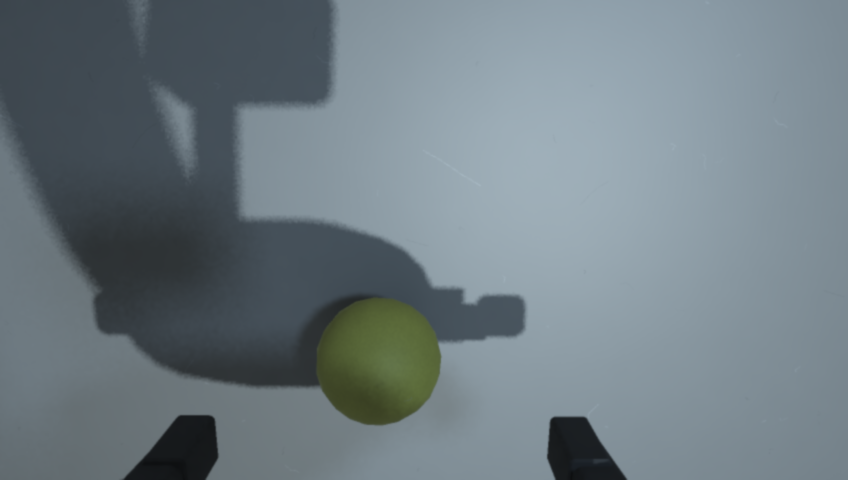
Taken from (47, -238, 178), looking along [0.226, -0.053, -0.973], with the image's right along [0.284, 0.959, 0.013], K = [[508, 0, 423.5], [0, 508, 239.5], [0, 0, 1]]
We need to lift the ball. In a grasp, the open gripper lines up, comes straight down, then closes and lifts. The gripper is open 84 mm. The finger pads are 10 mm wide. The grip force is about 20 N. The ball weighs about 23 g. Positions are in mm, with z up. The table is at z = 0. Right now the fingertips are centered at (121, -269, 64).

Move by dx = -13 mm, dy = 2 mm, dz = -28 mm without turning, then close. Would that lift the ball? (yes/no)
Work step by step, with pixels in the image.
Open fingertips: (243, 342) and (522, 344)
Their height above the table: 36 mm
Way in: clear.
The fingers overlap it by 4 mm from their tips.
They meet a corner or a slope.
That's too steep for friction to hold.
Answer: no

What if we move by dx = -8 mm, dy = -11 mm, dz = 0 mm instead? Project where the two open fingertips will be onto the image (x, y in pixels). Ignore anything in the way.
(165, 421) and (499, 422)

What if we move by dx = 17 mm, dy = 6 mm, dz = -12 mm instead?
(275, 457) and (570, 457)
